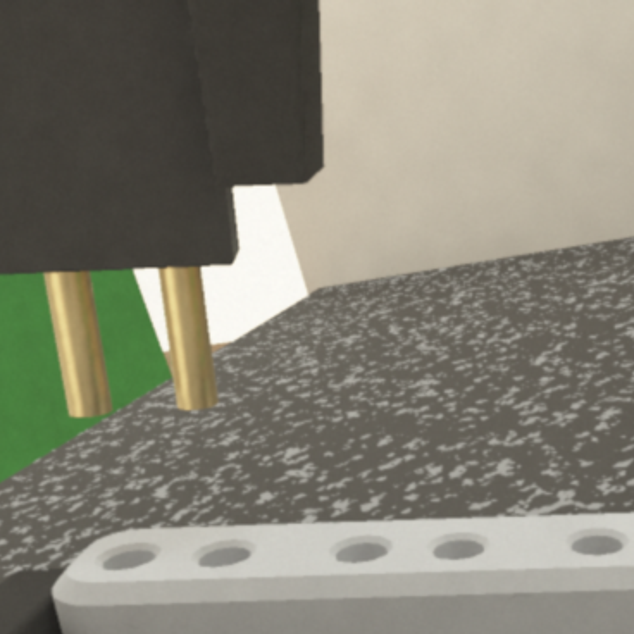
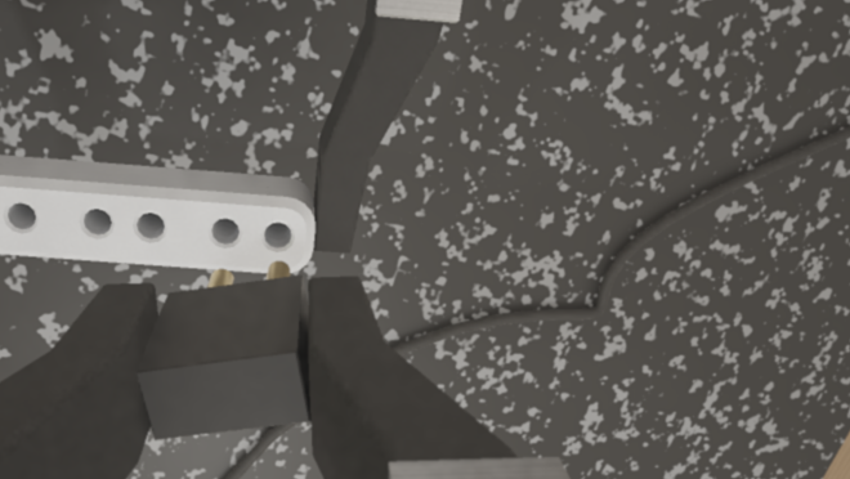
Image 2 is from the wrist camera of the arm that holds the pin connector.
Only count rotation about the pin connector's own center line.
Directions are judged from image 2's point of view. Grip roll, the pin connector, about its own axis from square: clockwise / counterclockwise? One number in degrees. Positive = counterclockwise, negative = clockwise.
7
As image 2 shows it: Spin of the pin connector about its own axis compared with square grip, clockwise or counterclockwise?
Counterclockwise
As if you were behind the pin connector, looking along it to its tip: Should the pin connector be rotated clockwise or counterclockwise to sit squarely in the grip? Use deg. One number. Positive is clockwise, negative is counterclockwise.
7
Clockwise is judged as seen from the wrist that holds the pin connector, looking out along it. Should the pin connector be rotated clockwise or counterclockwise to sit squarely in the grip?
Clockwise
